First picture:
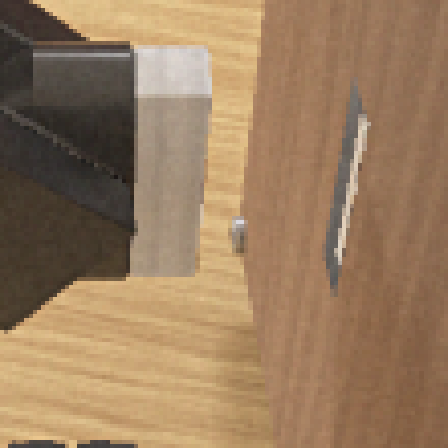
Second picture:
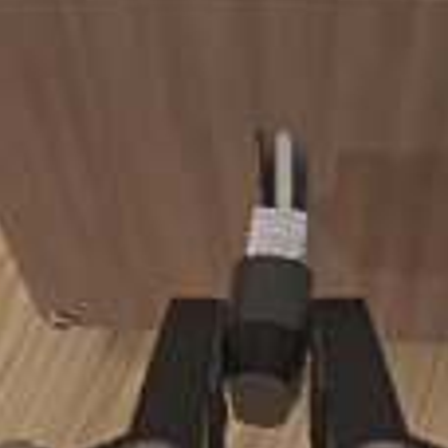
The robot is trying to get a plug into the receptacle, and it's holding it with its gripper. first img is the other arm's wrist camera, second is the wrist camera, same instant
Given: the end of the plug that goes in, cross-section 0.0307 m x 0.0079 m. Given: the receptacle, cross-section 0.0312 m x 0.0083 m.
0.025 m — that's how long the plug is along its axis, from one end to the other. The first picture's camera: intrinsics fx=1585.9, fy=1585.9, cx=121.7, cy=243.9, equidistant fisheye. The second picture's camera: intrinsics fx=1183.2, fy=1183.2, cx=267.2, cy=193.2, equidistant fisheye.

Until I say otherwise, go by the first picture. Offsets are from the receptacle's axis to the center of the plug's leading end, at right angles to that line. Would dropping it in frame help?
Yes

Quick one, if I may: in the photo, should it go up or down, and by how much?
Down, 3.8 mm

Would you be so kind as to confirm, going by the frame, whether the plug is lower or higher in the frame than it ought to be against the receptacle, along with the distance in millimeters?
Higher, 3.8 mm

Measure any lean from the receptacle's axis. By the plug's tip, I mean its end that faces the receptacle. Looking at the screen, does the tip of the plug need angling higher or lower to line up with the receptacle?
Higher

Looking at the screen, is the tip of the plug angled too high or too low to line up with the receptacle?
Too low

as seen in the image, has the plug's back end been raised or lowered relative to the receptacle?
it's been raised.

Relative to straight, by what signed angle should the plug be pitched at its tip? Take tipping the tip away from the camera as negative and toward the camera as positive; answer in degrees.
-3°

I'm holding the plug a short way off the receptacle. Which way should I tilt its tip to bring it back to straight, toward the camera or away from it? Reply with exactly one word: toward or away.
away

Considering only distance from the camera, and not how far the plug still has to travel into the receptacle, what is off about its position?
It is too close to the camera
